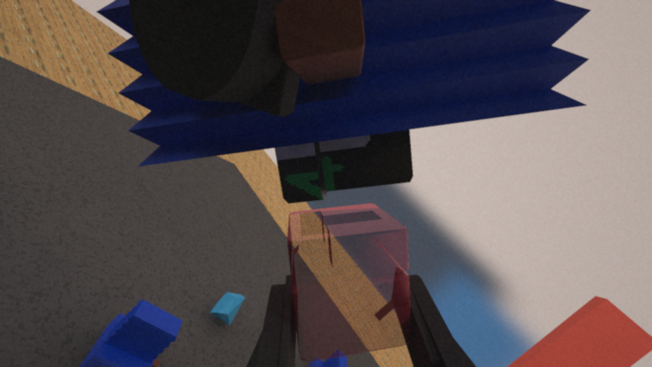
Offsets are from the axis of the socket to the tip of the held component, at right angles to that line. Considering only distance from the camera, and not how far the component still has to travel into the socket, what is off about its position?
It is too close to the camera

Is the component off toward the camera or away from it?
toward

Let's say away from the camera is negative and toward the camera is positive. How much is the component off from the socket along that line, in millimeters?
+17.9 mm

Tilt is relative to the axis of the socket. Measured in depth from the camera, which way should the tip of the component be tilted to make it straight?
Toward the camera

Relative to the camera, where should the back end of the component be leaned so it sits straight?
Away from the camera

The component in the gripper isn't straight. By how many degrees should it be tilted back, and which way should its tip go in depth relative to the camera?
2°, tip toward the camera

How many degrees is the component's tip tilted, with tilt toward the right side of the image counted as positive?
3°

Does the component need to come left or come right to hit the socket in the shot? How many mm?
Left, 2.7 mm
